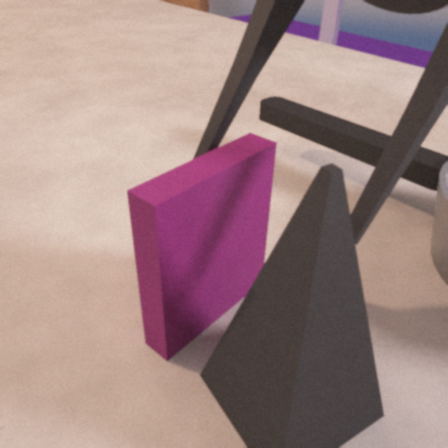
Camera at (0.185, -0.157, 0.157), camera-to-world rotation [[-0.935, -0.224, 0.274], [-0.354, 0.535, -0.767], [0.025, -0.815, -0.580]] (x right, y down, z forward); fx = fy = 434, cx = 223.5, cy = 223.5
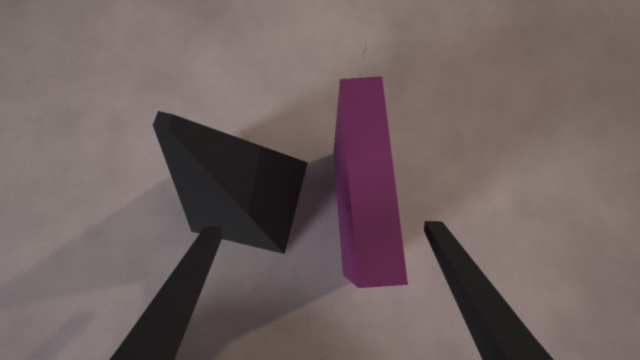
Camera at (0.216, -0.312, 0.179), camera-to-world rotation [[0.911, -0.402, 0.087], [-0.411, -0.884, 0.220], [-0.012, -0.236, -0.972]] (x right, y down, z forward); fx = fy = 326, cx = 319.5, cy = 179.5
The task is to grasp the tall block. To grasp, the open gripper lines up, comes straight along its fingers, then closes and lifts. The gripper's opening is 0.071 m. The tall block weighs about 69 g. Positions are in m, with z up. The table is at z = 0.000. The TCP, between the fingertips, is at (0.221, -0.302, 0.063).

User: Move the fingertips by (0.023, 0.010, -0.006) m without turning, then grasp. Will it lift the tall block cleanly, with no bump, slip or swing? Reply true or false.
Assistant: true
